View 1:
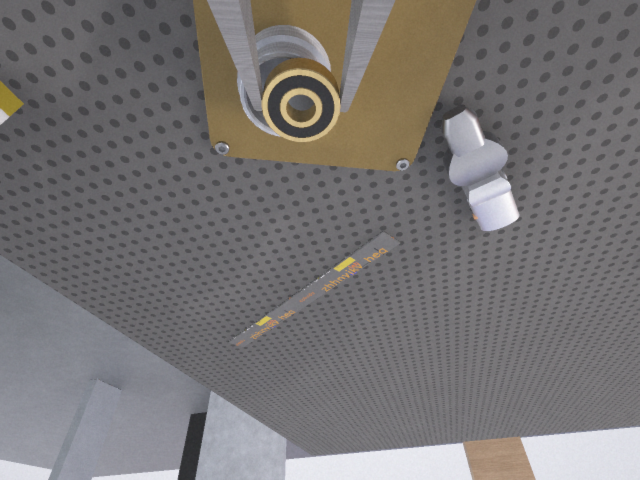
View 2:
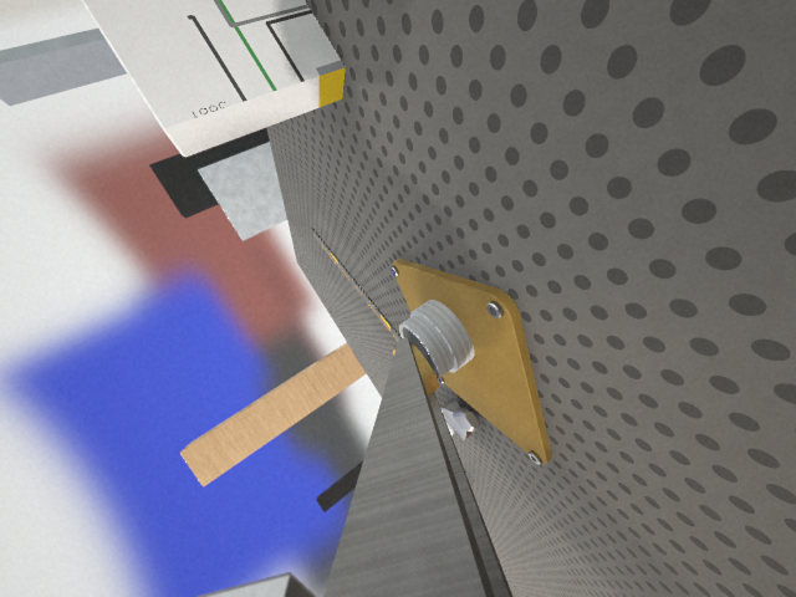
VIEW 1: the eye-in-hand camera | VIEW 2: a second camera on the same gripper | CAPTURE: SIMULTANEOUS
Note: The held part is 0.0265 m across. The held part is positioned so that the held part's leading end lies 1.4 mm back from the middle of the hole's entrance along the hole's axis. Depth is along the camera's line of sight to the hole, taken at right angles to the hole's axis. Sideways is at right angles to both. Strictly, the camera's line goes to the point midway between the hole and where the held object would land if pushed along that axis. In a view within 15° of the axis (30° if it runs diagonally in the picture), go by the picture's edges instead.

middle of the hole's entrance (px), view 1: (284, 98)
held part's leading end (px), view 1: (301, 97)
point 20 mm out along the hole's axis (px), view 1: (281, 128)
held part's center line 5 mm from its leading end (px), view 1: (301, 104)
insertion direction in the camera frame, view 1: [-0.03, -0.74, 0.67]
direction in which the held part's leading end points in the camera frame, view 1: [-0.01, -0.76, 0.65]
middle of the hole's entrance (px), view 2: (417, 352)
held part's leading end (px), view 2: (421, 364)
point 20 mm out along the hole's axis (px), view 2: (383, 376)
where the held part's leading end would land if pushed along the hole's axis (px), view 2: (424, 362)
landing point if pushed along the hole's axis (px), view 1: (301, 95)

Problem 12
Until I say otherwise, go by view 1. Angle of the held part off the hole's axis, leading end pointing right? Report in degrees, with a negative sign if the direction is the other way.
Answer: +1

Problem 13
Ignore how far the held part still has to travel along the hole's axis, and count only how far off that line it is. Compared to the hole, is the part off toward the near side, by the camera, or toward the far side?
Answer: Toward the near side, 1.8 mm.
